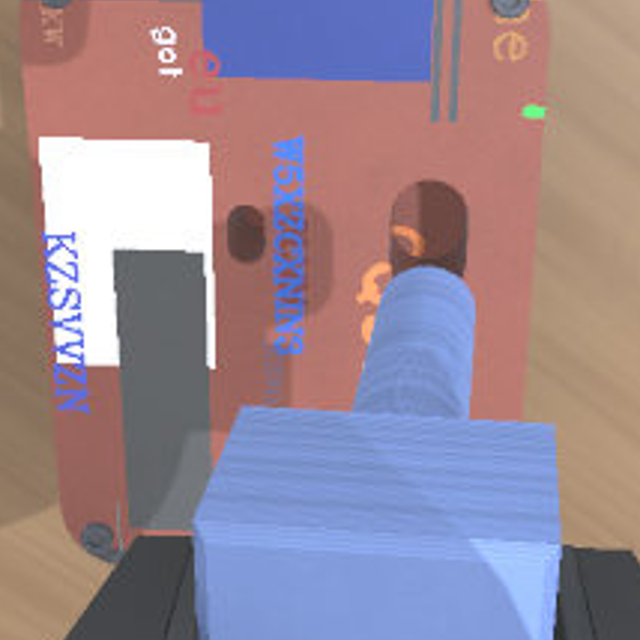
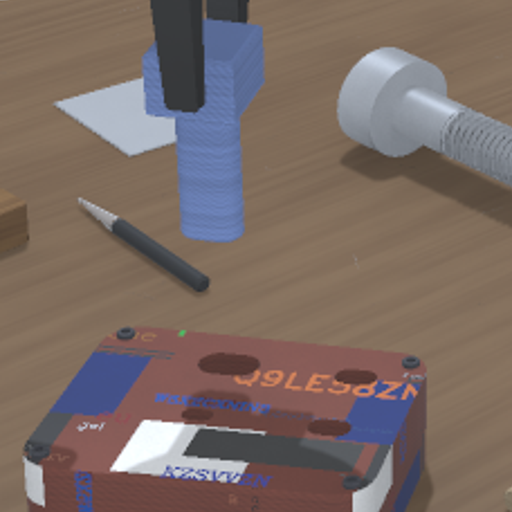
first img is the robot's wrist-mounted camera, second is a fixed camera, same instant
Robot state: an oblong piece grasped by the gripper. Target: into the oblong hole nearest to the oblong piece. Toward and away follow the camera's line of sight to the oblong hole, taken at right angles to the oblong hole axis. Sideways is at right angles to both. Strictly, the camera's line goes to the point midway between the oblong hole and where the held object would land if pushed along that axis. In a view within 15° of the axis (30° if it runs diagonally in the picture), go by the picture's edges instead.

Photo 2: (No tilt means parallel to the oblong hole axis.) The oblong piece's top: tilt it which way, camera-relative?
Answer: Away from the camera.
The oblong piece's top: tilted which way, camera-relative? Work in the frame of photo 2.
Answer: Toward the camera.
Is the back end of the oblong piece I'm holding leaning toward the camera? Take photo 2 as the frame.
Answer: Yes.
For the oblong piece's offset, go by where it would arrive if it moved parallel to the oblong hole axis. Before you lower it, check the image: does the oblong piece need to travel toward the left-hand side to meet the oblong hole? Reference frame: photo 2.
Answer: No
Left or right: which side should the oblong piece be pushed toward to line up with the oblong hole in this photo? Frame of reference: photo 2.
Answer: right
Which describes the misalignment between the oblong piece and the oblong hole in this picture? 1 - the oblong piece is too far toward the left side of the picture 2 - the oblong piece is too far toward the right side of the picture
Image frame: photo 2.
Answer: 1
